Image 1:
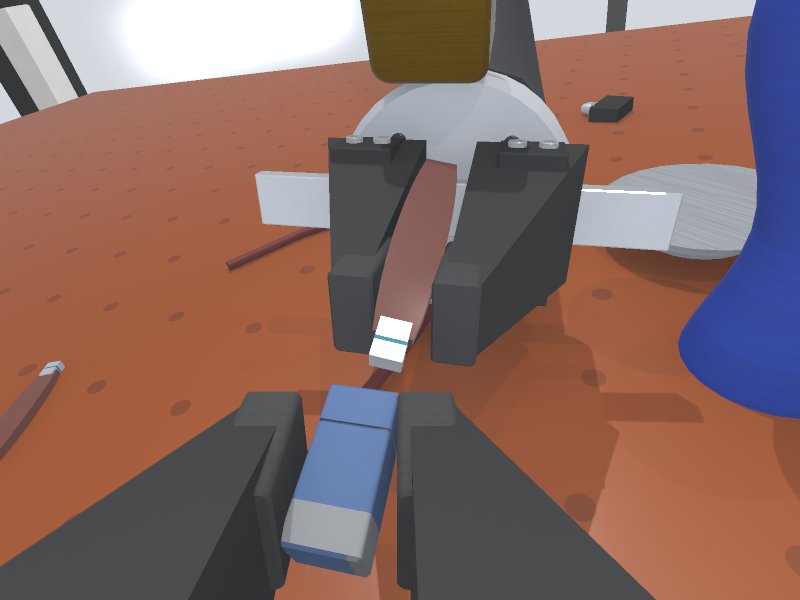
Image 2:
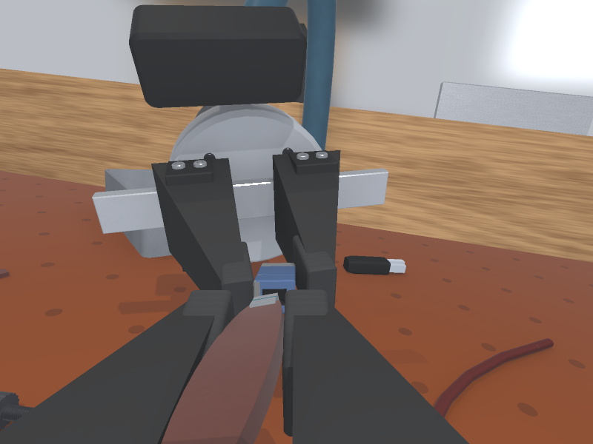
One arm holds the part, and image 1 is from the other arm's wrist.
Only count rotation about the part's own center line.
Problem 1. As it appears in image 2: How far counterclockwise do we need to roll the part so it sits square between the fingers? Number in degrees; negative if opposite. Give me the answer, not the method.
-10

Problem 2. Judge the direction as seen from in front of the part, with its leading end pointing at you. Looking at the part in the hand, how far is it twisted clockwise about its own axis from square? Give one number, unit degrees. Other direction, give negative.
10

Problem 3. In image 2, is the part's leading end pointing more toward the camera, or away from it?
away
